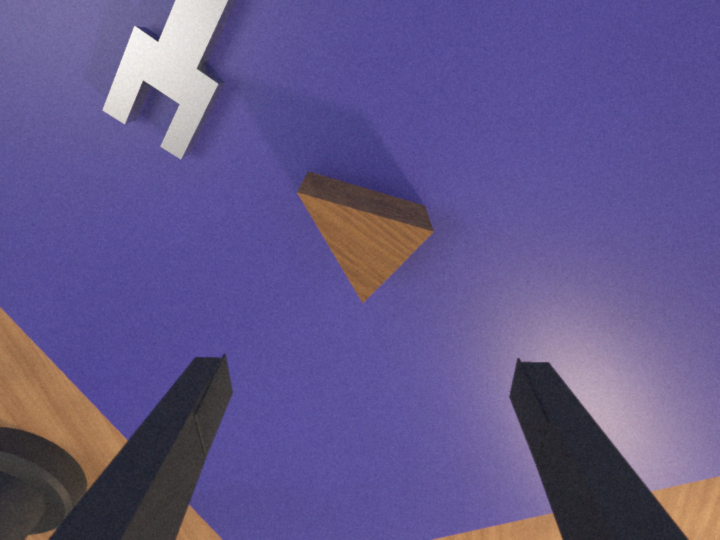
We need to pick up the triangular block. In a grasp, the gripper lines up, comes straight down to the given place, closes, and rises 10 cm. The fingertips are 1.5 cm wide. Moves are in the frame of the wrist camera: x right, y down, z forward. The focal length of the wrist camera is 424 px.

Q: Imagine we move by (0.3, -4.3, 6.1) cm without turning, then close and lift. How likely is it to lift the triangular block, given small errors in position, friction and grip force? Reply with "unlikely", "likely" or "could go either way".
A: could go either way

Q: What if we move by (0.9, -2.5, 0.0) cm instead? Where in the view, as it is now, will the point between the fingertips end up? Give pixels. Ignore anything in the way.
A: (401, 288)

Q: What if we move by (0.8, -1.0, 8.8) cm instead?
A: (381, 310)

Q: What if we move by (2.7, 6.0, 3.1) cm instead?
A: (443, 519)

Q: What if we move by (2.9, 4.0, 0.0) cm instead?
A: (469, 514)
